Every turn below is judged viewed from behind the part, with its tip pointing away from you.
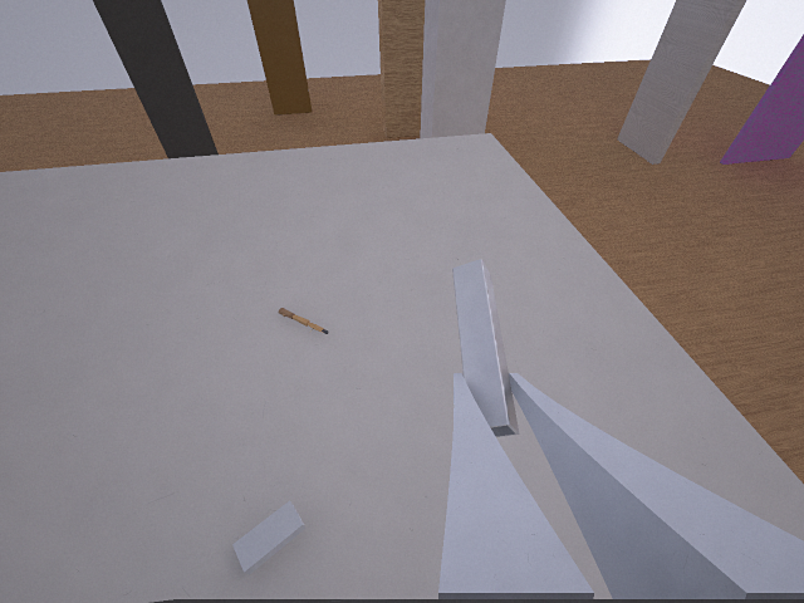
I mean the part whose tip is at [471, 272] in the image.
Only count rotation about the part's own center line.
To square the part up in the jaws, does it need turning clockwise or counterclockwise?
clockwise

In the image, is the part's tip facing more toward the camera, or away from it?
away
